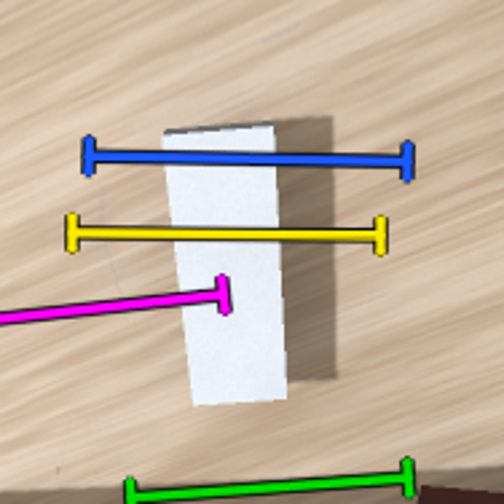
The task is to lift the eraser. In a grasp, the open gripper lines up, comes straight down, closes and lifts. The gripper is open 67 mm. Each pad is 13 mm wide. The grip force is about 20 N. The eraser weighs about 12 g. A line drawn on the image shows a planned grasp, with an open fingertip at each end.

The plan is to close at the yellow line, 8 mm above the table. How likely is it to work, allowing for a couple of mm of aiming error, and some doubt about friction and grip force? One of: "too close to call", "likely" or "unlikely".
likely
